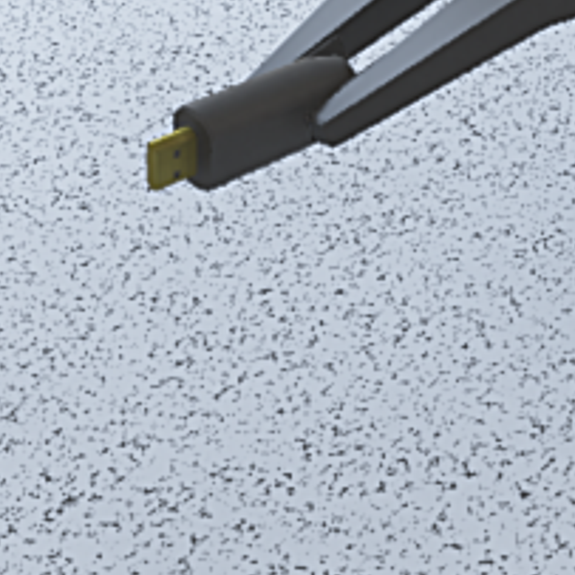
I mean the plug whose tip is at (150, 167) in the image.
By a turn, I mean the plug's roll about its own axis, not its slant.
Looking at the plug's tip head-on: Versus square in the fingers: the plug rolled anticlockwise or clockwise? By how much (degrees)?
15° clockwise
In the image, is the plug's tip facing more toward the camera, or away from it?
toward
